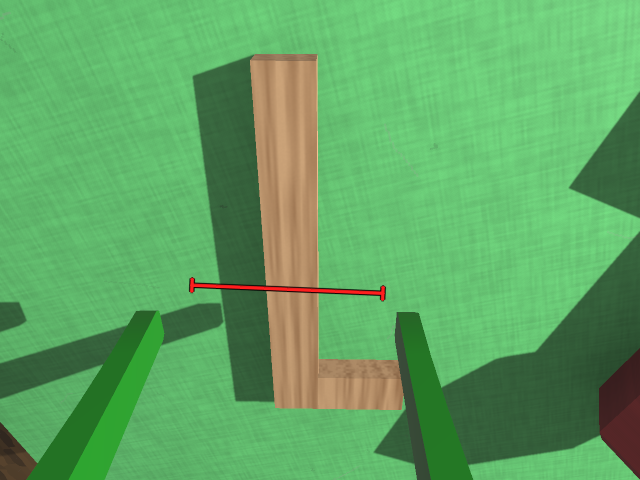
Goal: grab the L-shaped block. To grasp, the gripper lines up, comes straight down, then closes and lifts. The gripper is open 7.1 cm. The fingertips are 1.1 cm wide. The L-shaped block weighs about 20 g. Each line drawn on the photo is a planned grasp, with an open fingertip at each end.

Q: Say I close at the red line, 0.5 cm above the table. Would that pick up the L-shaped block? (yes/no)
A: yes
